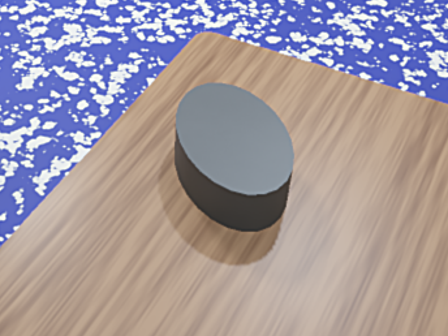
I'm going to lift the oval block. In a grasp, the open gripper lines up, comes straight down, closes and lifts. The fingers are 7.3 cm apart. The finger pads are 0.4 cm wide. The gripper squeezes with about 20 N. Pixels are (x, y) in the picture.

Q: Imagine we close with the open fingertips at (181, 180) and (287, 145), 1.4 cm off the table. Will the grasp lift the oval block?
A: Yes
